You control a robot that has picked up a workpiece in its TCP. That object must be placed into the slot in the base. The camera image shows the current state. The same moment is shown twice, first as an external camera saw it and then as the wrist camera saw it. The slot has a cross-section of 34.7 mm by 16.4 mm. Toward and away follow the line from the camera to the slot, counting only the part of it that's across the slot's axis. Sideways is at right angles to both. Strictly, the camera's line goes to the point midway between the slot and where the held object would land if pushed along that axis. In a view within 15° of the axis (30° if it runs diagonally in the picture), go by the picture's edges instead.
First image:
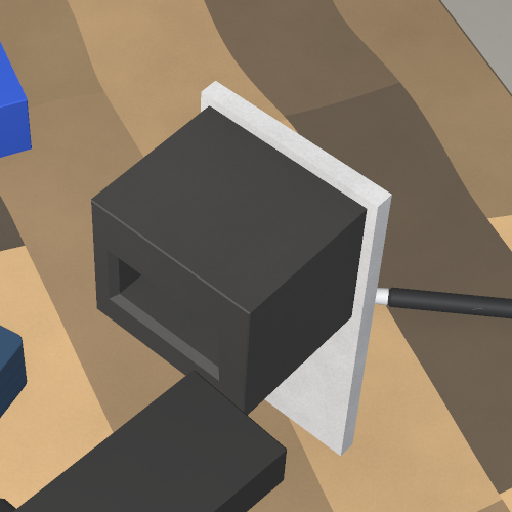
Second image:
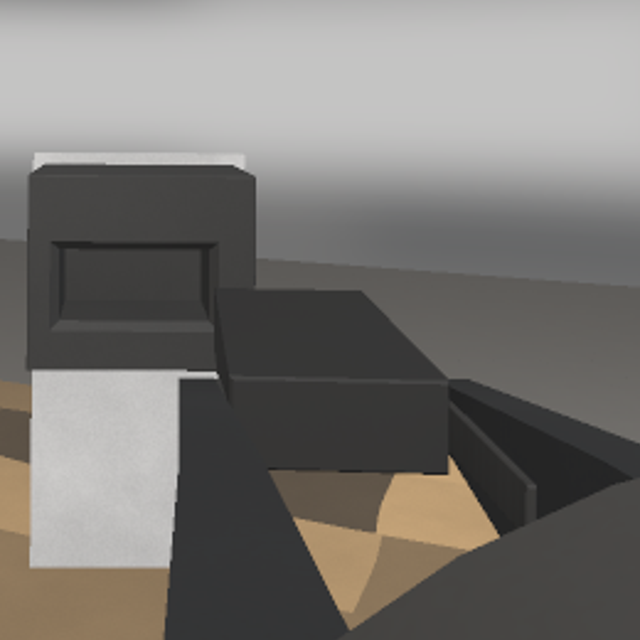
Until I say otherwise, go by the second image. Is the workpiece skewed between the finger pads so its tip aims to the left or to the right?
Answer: right

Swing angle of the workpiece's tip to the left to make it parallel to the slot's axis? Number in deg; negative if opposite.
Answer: 4

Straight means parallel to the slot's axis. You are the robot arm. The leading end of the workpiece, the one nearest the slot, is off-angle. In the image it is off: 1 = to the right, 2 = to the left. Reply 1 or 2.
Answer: 1

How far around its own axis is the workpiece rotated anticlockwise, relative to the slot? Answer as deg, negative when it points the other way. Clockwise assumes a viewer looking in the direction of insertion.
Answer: 0

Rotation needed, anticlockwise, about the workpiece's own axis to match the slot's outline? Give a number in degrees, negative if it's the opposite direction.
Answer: 0

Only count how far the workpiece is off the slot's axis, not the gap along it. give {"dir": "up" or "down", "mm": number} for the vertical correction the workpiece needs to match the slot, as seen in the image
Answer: {"dir": "up", "mm": 5.7}

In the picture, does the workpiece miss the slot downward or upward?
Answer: It misses downward in the picture.
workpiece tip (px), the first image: (239, 423)
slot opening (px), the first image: (162, 315)
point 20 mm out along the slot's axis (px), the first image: (108, 362)
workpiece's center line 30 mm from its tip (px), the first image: (149, 497)
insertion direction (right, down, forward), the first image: [0.68, -0.56, 0.47]
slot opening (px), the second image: (134, 286)
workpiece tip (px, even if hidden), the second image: (287, 320)
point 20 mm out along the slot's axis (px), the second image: (135, 305)
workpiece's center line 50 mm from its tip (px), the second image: (320, 387)
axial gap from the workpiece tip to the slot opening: 8.7 mm
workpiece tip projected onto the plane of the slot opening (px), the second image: (280, 311)
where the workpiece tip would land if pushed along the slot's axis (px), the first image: (262, 402)

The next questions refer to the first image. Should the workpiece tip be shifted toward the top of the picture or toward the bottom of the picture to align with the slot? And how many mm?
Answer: up, 32.7 mm

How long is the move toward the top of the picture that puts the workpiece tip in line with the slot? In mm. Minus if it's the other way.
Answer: 32.7

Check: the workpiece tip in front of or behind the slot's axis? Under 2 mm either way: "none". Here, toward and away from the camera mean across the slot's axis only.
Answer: in front

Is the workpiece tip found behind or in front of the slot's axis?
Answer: in front
